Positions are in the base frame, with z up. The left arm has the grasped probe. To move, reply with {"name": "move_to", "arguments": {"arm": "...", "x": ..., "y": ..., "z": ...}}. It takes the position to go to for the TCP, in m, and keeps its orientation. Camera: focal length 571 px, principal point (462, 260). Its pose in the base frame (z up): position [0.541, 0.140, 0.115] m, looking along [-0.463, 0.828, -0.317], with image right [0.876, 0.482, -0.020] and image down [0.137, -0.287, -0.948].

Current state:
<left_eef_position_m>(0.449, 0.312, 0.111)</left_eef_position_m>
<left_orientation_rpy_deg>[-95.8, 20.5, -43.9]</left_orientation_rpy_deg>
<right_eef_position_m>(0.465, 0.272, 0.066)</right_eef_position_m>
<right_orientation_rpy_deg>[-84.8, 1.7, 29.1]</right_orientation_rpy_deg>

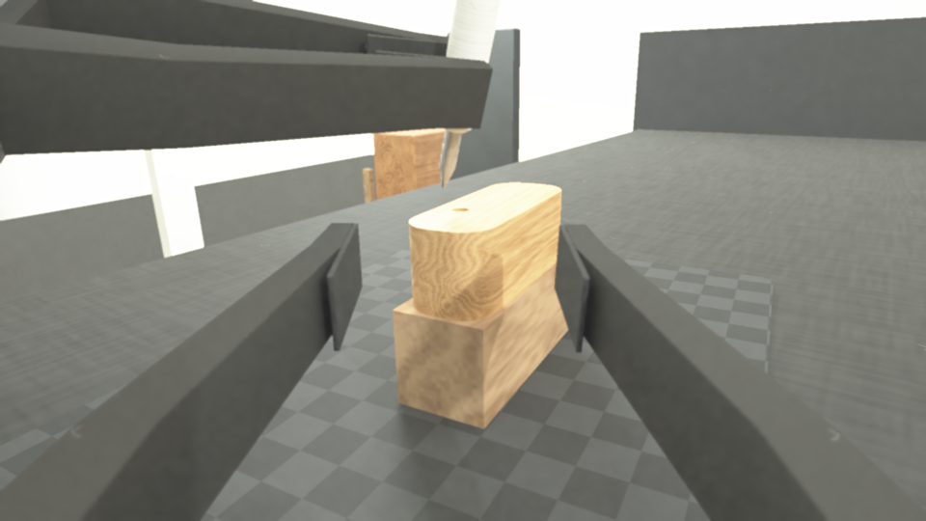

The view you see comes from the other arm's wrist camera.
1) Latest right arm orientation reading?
[-84.8, 1.7, 29.1]
